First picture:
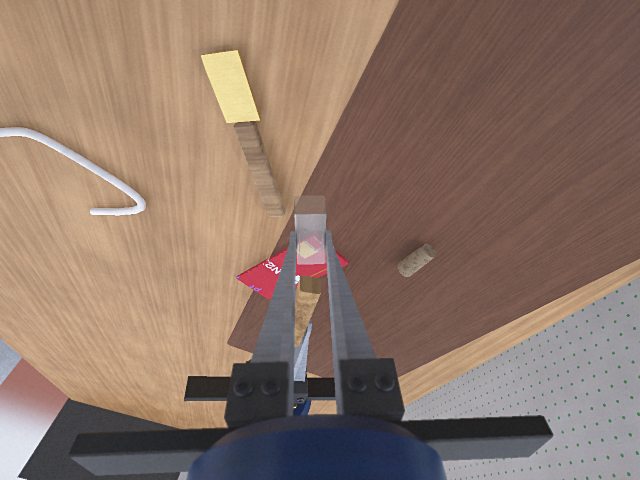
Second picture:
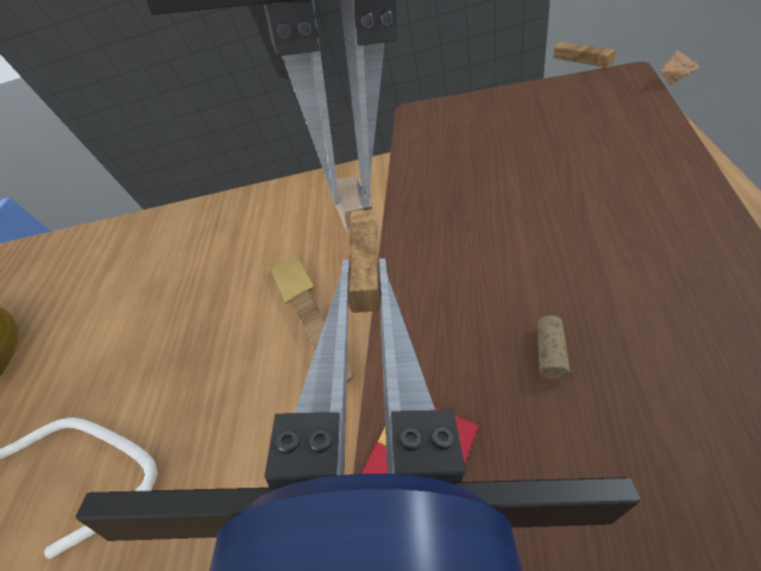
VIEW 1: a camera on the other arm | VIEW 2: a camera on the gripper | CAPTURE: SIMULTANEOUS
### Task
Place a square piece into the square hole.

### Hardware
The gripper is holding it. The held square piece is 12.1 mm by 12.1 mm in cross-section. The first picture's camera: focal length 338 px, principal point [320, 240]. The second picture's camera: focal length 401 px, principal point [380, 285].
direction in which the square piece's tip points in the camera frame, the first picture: [0.25, -0.72, -0.64]
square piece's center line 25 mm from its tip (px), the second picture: [363, 252]
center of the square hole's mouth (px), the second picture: [359, 219]
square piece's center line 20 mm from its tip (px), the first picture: [302, 305]
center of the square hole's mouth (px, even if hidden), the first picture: [311, 254]
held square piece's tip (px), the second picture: [363, 220]
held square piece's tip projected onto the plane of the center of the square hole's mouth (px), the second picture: [356, 205]
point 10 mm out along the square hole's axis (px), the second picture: [364, 230]
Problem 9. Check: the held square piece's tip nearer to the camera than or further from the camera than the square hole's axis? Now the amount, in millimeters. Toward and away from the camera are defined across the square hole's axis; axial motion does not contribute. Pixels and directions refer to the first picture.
9 mm nearer
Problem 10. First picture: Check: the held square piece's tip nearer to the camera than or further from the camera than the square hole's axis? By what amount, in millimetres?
9 mm nearer
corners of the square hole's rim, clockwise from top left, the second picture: [346, 212], [369, 207], [371, 227], [349, 231]
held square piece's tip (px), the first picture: [310, 284]
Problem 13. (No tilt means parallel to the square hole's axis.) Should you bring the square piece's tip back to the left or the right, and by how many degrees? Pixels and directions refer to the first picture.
The left, 14°
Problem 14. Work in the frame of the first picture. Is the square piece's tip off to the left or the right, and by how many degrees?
The right, 14°
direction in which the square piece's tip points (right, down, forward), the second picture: [-0.04, -0.68, 0.73]
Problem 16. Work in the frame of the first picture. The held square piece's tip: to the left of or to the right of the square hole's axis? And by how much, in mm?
1 mm left
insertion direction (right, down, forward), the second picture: [-0.28, -0.64, 0.71]
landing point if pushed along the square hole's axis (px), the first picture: [310, 266]
